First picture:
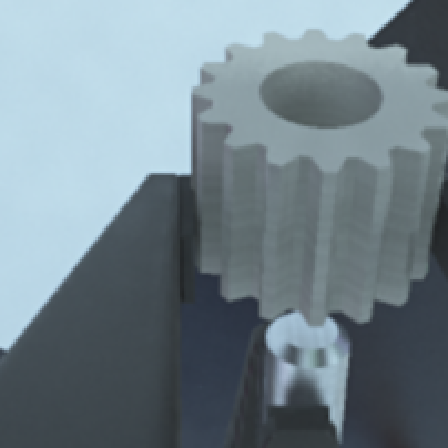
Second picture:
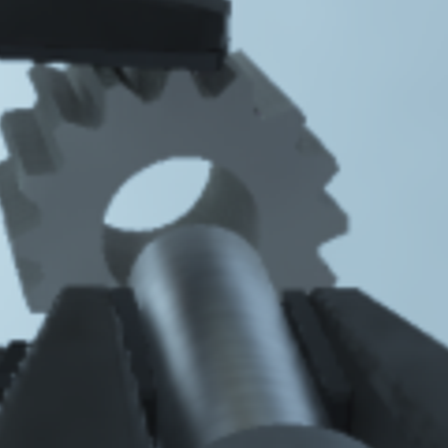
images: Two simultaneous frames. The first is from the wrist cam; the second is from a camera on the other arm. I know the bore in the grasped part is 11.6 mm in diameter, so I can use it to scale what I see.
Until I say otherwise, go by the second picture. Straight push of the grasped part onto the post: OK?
Not yet. Swing the grasped part's rear end 4° right, pivoting on its leading end. Then slide it straight on.
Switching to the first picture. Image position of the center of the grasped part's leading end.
x=308, y=241
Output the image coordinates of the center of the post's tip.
x=308, y=329
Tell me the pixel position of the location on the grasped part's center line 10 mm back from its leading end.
x=315, y=164
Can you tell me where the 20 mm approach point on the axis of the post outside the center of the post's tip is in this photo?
x=320, y=175
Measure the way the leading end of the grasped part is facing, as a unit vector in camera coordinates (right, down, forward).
[0.02, 0.83, 0.56]
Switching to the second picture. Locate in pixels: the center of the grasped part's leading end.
x=181, y=235
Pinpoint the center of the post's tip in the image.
x=195, y=283
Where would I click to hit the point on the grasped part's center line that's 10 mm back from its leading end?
x=158, y=194
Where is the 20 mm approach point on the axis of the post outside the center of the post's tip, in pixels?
x=166, y=191
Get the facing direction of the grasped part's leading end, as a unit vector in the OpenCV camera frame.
[0.07, 0.31, -0.95]
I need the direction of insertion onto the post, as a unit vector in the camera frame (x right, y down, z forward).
[-0.01, 0.32, -0.95]
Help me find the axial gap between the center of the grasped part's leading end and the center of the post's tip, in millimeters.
11.7 mm
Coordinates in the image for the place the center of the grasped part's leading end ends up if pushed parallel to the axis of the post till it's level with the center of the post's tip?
x=199, y=292
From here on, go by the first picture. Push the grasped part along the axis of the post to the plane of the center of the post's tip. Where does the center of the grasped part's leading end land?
x=302, y=327
